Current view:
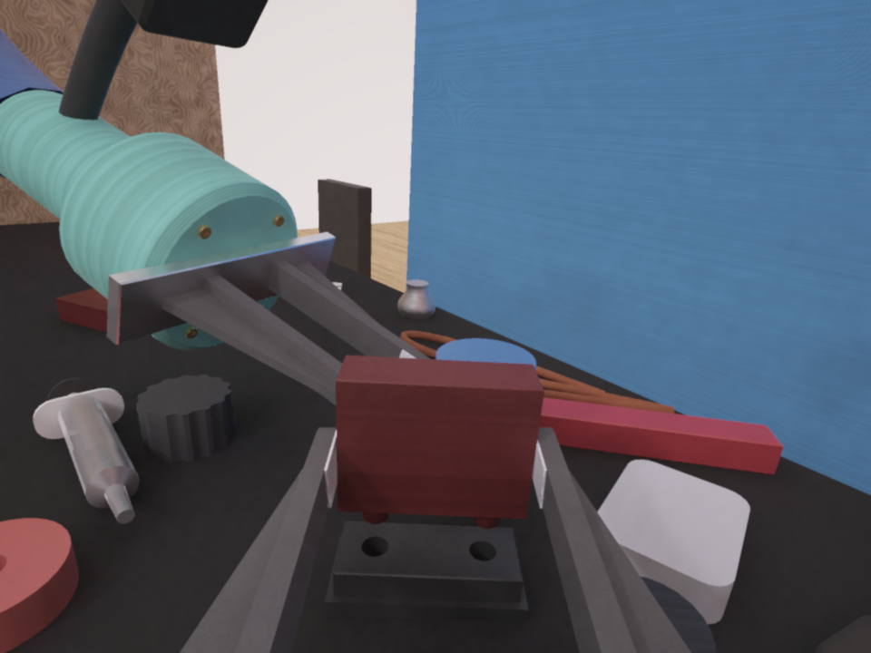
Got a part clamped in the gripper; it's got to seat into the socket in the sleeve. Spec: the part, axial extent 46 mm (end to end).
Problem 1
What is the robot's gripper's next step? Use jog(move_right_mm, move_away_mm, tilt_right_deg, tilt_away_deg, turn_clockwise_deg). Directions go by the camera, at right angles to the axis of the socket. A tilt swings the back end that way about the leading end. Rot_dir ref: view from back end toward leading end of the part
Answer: jog(0.0, 0.0, 0, 0, 0)
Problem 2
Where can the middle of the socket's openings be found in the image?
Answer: [429, 548]
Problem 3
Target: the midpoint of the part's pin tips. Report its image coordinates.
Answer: [430, 518]
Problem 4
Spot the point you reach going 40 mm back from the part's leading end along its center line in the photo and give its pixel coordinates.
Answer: [438, 392]
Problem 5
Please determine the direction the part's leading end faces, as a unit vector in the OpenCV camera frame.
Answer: [-0.05, 0.93, 0.35]
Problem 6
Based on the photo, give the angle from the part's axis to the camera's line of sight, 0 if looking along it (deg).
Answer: 49.2 degrees
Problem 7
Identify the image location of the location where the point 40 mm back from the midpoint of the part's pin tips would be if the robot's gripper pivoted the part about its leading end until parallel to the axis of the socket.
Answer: [438, 392]
